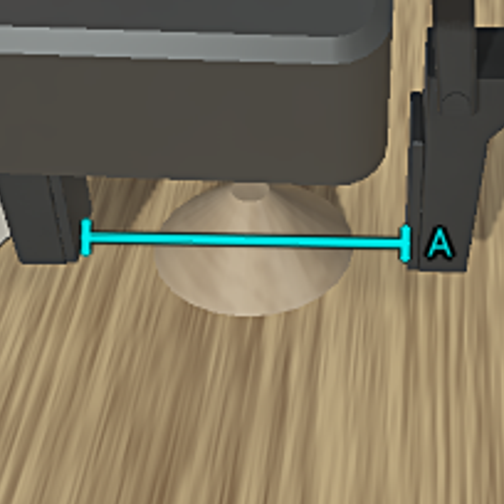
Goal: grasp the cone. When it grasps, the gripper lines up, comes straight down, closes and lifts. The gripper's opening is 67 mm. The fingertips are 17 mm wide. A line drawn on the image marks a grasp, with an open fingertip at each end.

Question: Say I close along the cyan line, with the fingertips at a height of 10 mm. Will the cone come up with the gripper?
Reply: No
